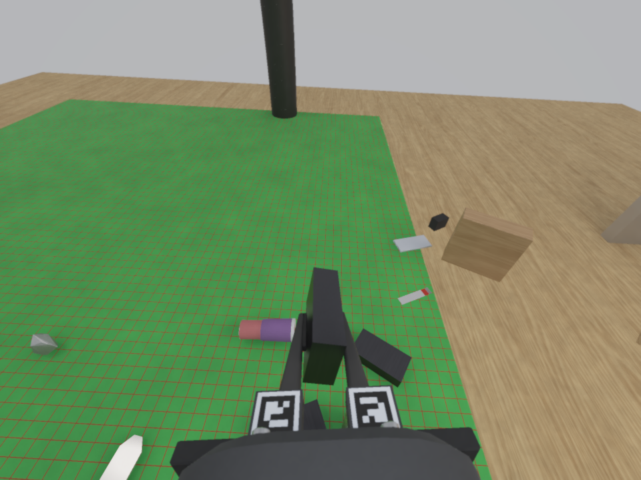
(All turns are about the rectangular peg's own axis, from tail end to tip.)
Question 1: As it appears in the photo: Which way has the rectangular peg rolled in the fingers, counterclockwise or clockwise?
clockwise

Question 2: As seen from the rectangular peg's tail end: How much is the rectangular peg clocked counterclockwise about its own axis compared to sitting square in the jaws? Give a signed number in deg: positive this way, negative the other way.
-12.0

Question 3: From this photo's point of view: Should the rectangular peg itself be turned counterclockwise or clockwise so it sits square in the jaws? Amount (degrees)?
counterclockwise, 12.0 degrees

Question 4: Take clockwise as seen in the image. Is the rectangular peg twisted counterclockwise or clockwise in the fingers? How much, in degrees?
clockwise, 12.0 degrees
